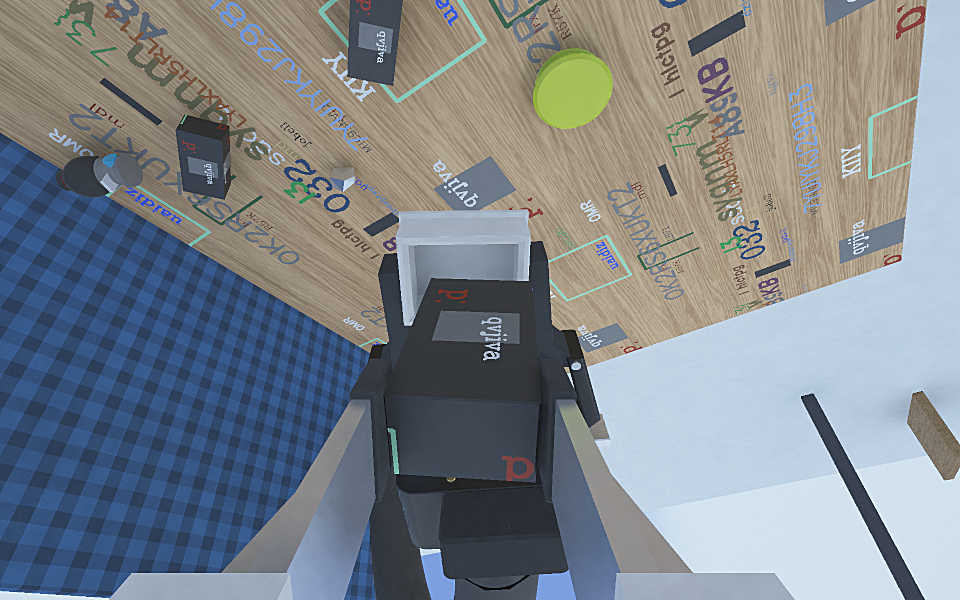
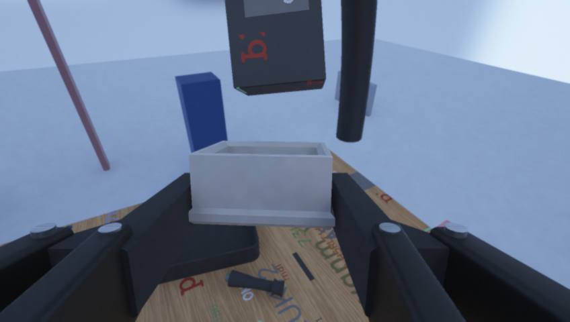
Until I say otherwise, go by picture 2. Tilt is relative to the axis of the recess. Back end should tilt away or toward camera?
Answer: toward
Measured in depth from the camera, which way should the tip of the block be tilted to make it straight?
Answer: Away from the camera
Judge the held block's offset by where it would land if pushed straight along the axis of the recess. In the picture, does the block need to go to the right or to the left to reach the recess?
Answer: It needs to go to the left.
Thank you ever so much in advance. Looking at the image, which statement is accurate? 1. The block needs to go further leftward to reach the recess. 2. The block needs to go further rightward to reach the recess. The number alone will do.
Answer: 1
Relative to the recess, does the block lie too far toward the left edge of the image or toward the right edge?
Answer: It lies too far toward the right edge.
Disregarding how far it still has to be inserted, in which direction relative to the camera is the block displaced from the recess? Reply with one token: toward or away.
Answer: away
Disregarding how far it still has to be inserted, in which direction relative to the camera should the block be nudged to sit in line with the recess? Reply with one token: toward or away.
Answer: toward
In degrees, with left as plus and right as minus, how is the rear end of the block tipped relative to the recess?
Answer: +5°
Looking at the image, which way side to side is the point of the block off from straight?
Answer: Right
